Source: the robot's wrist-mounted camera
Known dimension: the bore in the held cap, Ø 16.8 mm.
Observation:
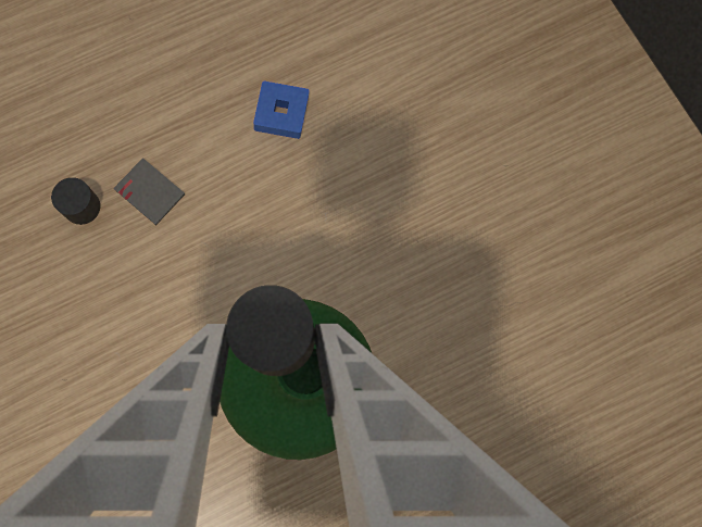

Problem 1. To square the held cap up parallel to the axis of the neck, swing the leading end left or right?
Left
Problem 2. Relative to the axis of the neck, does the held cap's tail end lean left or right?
Left
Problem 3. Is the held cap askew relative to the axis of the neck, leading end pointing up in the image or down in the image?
Down
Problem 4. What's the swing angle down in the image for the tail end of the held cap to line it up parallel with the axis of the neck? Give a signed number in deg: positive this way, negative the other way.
+2
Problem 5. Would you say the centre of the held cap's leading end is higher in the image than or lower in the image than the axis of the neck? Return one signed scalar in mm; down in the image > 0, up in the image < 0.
-8
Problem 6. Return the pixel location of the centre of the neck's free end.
[305, 370]
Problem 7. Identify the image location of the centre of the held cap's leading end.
[276, 337]
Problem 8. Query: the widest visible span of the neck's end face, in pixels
58
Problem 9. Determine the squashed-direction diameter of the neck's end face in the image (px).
57
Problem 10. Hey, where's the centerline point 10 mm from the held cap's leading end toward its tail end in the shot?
[271, 331]
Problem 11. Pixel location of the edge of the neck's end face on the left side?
[276, 370]
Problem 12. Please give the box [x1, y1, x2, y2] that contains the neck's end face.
[276, 341, 334, 399]
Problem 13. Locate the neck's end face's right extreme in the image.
[334, 370]
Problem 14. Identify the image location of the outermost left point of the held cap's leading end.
[238, 338]
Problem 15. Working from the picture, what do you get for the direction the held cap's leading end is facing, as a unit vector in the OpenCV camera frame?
[0.12, 0.18, 0.98]
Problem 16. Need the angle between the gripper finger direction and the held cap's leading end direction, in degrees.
37
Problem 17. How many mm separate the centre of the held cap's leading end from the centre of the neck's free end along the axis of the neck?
Unclear from nearly end-on: probably 0 to 9 mm. A look from the side would help.
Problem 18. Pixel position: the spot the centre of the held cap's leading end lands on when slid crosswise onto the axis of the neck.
[306, 368]
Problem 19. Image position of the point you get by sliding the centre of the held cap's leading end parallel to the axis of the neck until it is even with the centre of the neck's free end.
[276, 339]
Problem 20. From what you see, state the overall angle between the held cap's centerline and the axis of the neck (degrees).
7
